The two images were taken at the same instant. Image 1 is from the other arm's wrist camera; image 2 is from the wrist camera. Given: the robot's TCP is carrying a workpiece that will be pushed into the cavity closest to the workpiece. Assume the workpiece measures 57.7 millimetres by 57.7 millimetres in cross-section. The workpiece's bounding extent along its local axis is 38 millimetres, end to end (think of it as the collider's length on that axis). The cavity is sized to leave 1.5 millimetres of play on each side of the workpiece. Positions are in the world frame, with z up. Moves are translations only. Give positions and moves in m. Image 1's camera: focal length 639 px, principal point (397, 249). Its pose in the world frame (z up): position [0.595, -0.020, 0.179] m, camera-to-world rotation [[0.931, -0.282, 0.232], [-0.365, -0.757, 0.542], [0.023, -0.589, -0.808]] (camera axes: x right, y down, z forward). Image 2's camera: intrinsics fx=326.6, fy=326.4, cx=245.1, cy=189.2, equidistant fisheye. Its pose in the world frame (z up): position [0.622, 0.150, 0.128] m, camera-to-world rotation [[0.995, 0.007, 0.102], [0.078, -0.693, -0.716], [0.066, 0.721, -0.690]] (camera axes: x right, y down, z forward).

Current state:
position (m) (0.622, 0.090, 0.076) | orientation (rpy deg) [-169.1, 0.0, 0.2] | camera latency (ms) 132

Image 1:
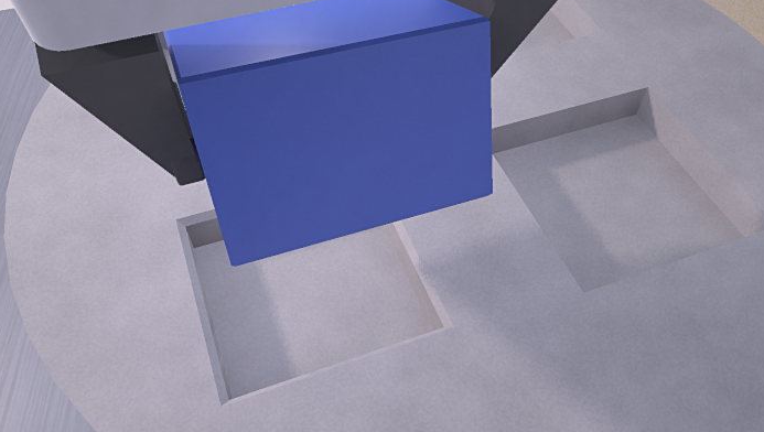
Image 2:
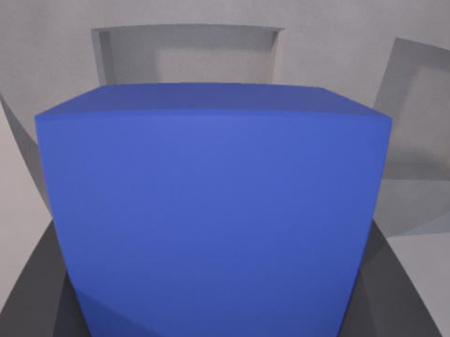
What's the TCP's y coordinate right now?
0.090
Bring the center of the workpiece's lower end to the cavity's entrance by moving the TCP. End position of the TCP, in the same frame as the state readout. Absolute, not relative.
(0.613, 0.092, 0.038)
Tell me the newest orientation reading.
[-169.1, 0.0, 0.2]
